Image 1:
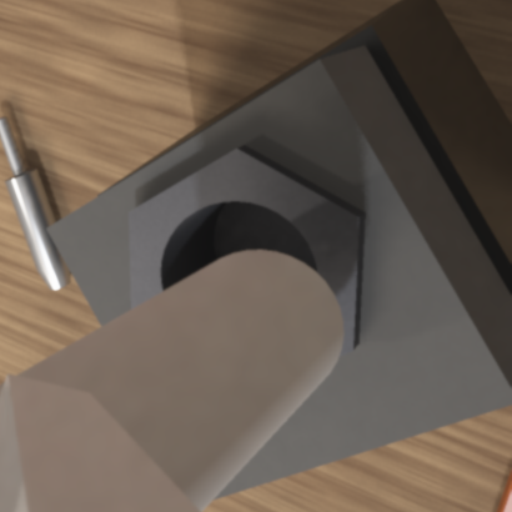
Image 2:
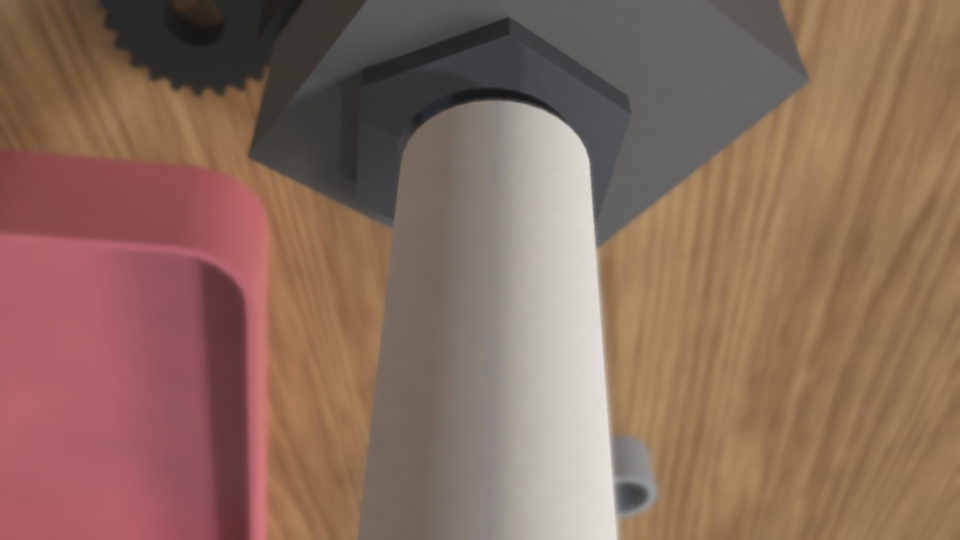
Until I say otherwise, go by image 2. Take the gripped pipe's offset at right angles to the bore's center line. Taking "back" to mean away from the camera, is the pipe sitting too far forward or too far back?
too far forward
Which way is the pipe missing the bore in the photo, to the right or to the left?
It's missing it to the right.
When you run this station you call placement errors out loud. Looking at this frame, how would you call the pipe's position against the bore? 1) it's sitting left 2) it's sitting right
2
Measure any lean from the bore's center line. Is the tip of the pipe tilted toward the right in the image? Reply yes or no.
yes
